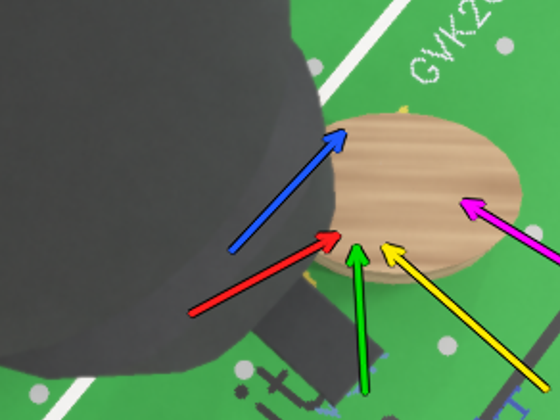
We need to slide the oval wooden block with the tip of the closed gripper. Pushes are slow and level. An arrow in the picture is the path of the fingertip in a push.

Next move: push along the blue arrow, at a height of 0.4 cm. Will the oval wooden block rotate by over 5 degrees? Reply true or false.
true
